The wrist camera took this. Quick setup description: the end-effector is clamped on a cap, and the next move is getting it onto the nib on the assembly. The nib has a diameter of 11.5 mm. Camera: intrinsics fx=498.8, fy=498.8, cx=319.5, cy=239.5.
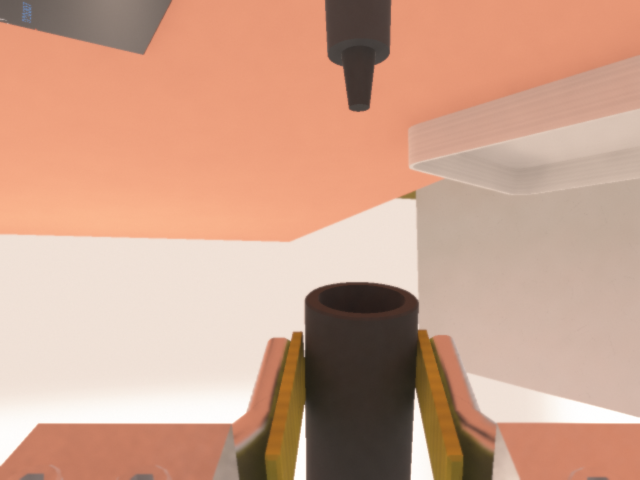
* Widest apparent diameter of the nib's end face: 21 px
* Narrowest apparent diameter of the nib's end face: 8 px
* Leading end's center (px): x=361, y=297
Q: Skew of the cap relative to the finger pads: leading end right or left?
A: Right
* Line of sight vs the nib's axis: 69.3 deg
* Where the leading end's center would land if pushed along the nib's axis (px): x=359, y=91
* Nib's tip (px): x=359, y=108
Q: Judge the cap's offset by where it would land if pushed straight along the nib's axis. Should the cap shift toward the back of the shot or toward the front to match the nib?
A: Toward the back
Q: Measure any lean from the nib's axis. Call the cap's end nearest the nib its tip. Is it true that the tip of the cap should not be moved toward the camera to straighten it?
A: Yes
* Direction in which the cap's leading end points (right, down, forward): [0.00, -0.98, -0.21]
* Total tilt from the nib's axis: 18.1 deg
